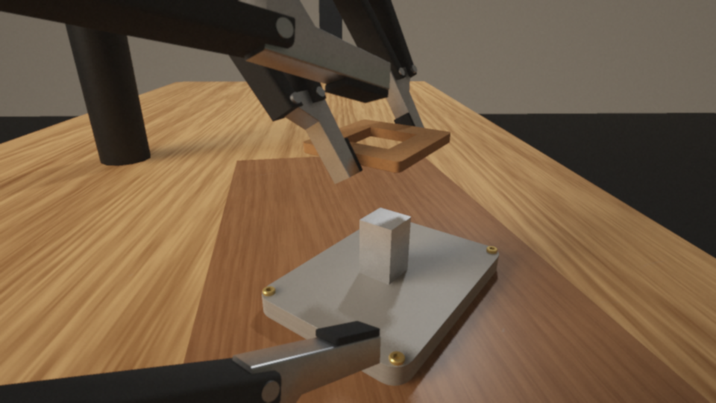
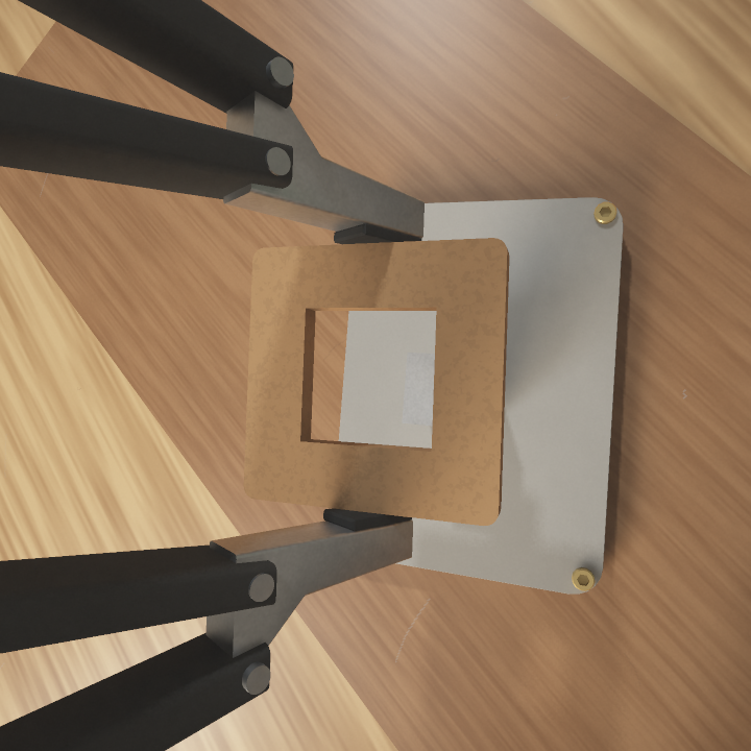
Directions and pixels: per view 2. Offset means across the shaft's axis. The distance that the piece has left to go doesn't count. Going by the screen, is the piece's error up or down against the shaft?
The error is up on the screen.
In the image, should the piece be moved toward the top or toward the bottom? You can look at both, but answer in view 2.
Bottom
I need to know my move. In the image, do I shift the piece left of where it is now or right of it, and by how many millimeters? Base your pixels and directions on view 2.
Right of it, 6 mm
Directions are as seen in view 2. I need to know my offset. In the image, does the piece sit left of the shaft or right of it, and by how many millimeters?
Left of it, 6 mm
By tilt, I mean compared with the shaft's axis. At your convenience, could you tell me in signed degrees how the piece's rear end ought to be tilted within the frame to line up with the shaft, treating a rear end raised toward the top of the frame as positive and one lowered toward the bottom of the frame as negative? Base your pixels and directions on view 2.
+2°
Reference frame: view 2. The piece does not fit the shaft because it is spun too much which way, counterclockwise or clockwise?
counterclockwise
